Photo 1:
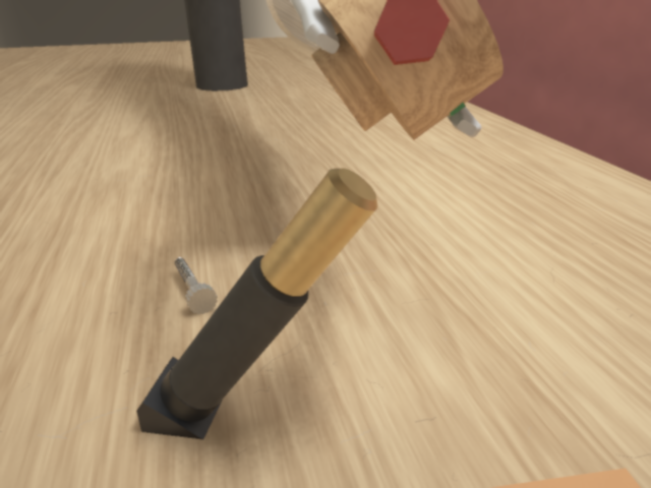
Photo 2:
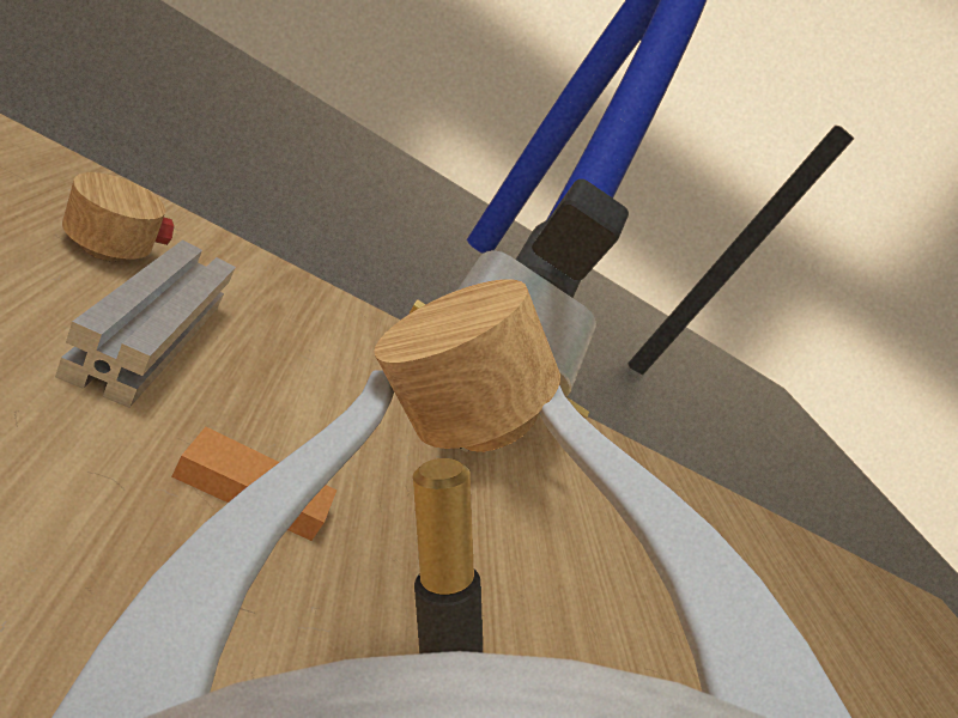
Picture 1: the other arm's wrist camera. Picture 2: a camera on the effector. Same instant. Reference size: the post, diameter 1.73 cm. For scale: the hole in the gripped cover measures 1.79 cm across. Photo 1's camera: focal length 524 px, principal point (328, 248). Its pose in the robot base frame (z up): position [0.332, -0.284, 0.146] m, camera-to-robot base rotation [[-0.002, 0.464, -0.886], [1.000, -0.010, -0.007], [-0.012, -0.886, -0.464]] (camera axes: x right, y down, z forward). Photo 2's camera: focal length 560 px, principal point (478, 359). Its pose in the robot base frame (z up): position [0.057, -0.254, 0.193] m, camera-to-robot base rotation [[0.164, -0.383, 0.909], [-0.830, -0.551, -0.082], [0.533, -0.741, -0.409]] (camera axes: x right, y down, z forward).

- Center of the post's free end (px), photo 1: (357, 184)
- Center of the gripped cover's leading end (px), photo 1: (338, 94)
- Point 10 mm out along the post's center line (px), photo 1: (379, 156)
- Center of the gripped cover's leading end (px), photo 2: (498, 424)
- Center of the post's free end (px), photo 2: (441, 468)
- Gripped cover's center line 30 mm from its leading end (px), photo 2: (456, 333)
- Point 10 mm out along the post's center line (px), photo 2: (439, 438)
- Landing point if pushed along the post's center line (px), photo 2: (499, 477)
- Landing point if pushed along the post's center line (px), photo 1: (303, 143)
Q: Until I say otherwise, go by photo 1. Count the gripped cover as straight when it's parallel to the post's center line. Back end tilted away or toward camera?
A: away
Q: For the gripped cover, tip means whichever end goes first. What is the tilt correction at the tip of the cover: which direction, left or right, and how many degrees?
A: Right, 16°
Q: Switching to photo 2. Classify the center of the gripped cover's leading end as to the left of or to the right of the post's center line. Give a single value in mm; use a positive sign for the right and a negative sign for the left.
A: 17.2
